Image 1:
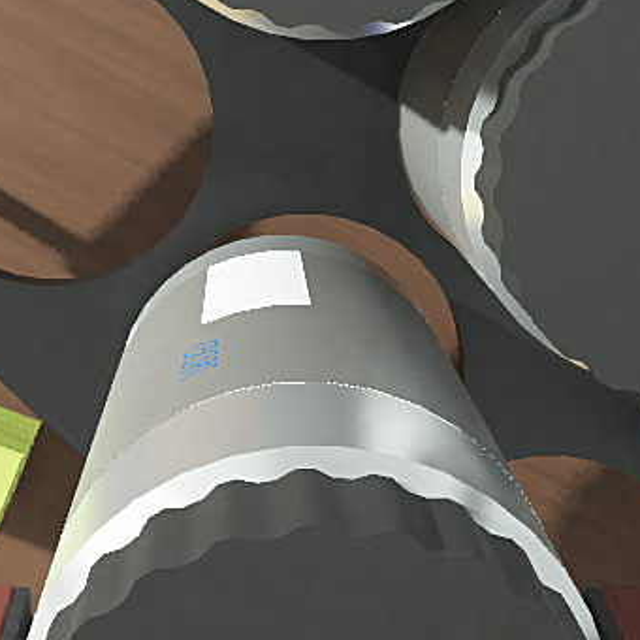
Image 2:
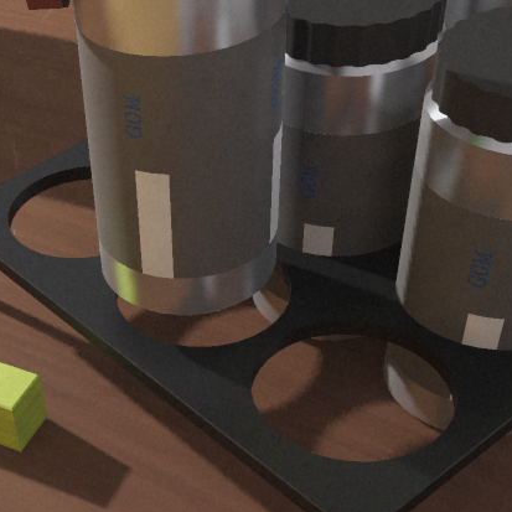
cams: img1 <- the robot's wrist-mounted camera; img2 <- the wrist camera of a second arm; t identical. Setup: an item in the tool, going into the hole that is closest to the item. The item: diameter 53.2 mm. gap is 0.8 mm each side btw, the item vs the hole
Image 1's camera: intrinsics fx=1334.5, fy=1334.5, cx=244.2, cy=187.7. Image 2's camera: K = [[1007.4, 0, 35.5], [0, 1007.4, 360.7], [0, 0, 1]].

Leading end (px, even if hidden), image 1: (281, 392)
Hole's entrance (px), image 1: (304, 371)
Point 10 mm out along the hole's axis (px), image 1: (307, 389)
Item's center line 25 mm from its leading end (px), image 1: (286, 443)
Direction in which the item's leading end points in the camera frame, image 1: [0.00, -0.15, 0.99]
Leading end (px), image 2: (187, 262)
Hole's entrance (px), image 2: (202, 287)
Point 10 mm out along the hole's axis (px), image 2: (201, 262)
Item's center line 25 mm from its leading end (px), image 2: (185, 195)
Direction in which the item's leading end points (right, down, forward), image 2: [0.13, 0.72, 0.69]
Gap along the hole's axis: 1.0 cm
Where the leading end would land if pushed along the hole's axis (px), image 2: (188, 288)
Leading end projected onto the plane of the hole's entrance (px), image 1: (279, 374)
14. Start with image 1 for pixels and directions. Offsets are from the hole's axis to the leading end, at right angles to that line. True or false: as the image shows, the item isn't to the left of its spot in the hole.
False
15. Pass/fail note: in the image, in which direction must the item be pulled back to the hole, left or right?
Right
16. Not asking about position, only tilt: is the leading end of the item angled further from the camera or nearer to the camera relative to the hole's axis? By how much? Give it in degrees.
0°
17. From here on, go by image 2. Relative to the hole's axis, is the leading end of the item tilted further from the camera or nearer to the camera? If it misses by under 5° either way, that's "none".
none
